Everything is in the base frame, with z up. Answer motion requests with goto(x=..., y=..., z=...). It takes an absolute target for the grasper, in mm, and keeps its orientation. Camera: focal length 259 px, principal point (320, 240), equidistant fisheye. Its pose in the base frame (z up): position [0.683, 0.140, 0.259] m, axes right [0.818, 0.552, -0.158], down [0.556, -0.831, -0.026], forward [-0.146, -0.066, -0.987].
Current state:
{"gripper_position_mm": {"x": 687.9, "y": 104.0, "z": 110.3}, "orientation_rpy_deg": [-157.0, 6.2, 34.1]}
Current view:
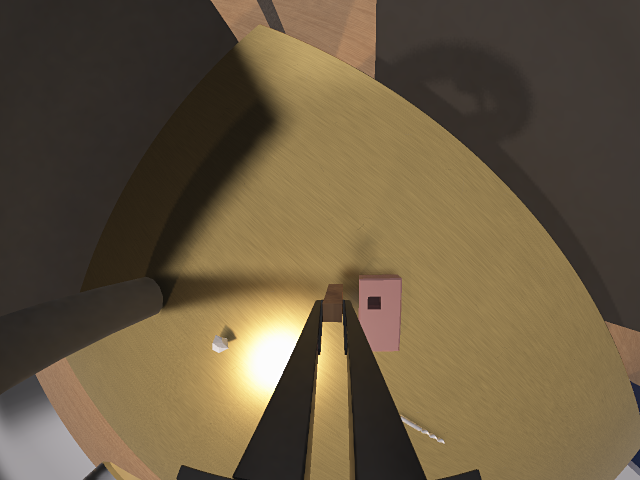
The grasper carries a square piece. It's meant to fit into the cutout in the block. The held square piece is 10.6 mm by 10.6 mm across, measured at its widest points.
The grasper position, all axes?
{"x": 687.9, "y": 104.0, "z": 110.3}
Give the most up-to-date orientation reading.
[-157.0, 6.2, 34.1]
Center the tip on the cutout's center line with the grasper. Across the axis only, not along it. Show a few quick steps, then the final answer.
Now at {"x": 687.9, "y": 104.0, "z": 110.3}
Move by {"x": 35.2, "y": 3.1, "z": 0.0}
x: 687.9 + 35.2 = 723.1
y: 104.0 + 3.1 = 107.1
z: 110.3 + 0.0 = 110.3
=> goto(x=723.1, y=107.1, z=110.3)
